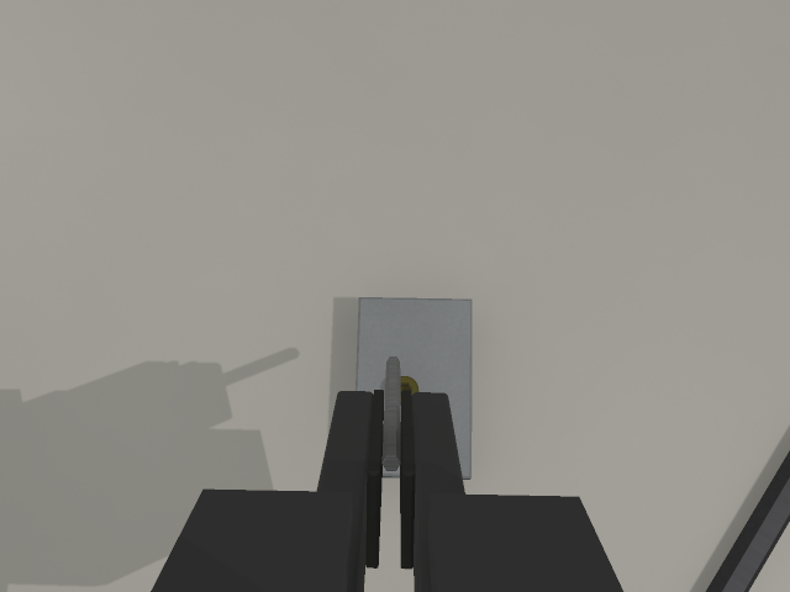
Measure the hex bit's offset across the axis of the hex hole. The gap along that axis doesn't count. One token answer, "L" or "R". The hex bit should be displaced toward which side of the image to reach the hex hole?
R
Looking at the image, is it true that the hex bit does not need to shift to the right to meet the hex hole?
No
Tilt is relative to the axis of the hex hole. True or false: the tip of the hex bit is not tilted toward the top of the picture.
False
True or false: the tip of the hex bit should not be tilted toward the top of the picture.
True
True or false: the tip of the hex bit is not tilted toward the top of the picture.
False
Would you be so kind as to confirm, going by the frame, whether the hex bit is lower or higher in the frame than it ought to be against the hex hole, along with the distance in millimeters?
Higher, 2.8 mm
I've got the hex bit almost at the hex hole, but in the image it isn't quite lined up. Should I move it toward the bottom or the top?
bottom
